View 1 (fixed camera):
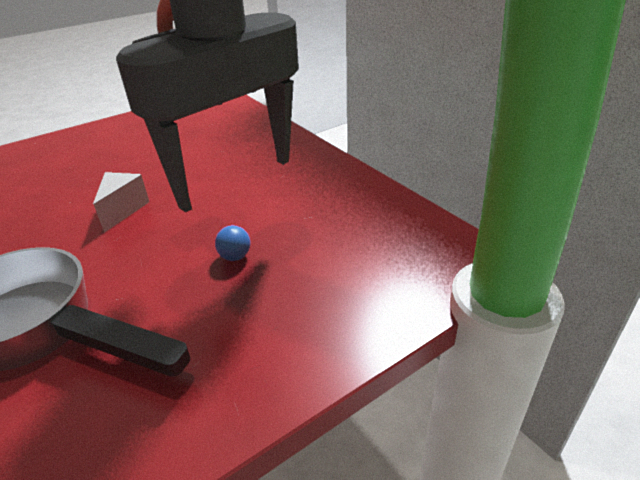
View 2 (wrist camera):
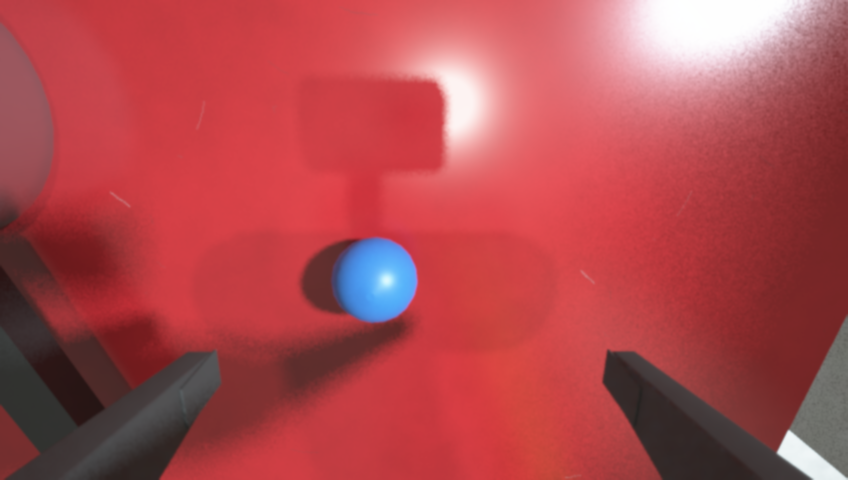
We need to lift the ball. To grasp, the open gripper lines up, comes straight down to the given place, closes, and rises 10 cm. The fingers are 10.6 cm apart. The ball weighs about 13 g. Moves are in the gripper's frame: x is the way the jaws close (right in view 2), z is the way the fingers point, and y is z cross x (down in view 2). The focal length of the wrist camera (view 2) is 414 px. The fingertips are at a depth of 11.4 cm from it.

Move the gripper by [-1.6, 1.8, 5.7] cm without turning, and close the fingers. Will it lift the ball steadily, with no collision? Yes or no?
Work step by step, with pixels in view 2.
Open fingertips: [246, 326] and [500, 326]
Their height above the table: 2.1 cm
Way in: clear.
The fingers overlap it by 0.6 cm from their tips.
They meet a corner or a slope.
That's too steep for friction to hold.
Answer: No

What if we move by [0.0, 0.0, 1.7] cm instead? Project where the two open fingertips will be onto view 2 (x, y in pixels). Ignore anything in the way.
[244, 335] and [581, 335]

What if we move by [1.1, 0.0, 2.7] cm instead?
[287, 320] and [600, 320]

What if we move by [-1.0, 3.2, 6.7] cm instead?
[273, 342] and [508, 342]

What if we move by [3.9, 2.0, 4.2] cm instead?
[376, 348] and [648, 348]
